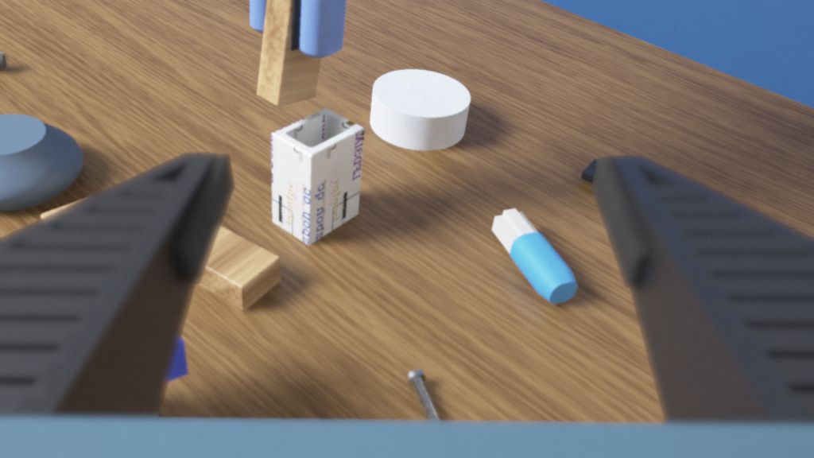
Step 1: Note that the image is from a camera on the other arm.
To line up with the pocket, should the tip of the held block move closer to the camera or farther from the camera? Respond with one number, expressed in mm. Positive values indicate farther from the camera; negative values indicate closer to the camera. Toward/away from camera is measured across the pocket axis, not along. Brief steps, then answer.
Lower end at (286, 97), pocket at (318, 130)
Gap along the axis ≈ 6.7 mm
Pushed straight in, it lands at (286, 113)
Its miss has a component of 15.2 px farther from the camera
Scale that way ≈ 1.46 px/mm
Offset = 15.2 / 1.46 = 10.4 mm
Answer: -10.4
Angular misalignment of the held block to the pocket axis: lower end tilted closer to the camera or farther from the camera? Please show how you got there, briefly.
Lower end at (286, 97)
10 mm back along its center line: (290, 70)
If it were straight, that would be at (286, 71)
The difference has a component of 1.7 px farther from the camera
At about 1.34 px/mm, that's 1.7 / 1.34 = 1.3 mm
Its tail end leans asin(1.3 / 10) = 7° that way, so its lower end points closer to the camera
Answer: Closer
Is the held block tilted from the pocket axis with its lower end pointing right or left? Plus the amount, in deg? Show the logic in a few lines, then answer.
Lower end at (286, 97)
10 mm back along its center line: (290, 70)
If it were straight, that would be at (286, 71)
The difference has a component of 3.5 px right
At about 2.96 px/mm, that's 3.5 / 2.96 = 1.2 mm
Its tail end leans asin(1.2 / 10) = 7° that way, so its lower end points left
Answer: Left, 7 degrees
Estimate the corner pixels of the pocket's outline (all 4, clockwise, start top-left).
(283, 133), (326, 113), (353, 127), (310, 148)
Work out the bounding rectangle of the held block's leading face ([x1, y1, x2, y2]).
[258, 88, 313, 106]
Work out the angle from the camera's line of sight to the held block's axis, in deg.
68 degrees
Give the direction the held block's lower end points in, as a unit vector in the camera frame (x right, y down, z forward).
[-0.21, 0.84, 0.50]
